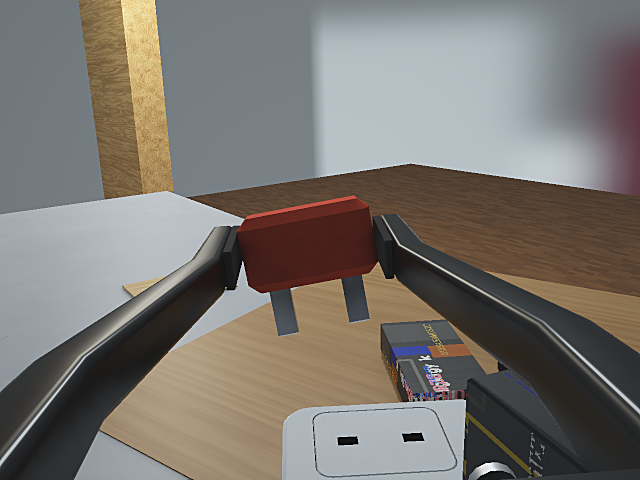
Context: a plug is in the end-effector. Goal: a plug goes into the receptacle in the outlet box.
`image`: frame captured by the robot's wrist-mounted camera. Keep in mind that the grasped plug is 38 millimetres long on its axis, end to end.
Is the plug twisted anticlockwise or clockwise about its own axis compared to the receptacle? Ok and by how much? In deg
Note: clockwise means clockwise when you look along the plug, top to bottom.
clockwise, 1 deg
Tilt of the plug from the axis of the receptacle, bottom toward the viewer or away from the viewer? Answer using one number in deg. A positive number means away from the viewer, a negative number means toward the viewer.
-7
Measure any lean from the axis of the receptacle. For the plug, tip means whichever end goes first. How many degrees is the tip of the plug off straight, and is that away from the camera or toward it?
7°, toward the camera
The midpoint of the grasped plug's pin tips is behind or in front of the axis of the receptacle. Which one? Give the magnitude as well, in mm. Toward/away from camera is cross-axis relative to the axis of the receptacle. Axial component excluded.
in front, 5 mm
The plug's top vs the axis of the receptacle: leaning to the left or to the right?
left
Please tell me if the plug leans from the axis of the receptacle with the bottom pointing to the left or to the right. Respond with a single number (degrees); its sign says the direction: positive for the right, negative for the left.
9
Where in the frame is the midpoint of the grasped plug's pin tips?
(324,327)
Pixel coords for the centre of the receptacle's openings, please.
(380,439)
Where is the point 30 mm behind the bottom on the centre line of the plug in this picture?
(305,232)
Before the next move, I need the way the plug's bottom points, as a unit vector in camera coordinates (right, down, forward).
[0.19, 0.97, 0.15]
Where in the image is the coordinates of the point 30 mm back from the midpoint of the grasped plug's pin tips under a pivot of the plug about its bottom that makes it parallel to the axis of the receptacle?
(321,232)
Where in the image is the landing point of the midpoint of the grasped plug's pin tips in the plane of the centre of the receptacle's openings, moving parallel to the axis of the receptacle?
(327,448)
